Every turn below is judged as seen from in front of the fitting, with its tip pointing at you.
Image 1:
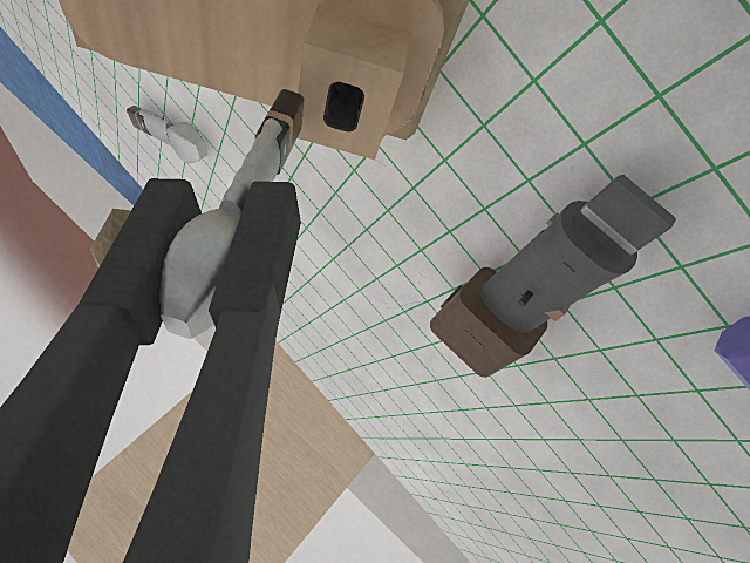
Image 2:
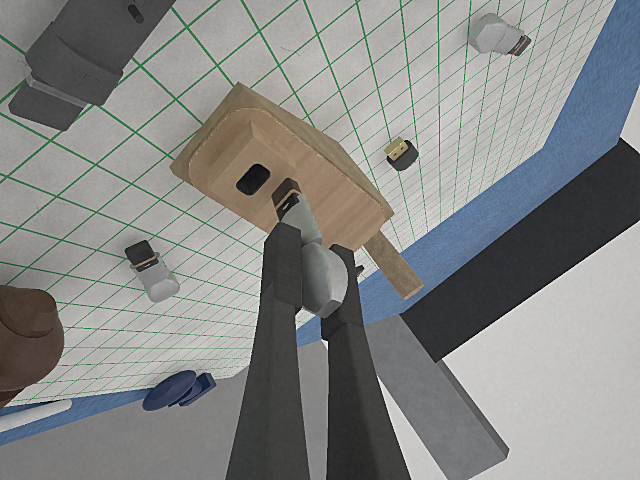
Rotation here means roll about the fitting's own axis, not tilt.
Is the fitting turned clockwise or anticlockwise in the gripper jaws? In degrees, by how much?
11.8 degrees anticlockwise
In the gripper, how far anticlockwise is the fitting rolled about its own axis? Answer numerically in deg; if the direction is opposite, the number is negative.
11.8
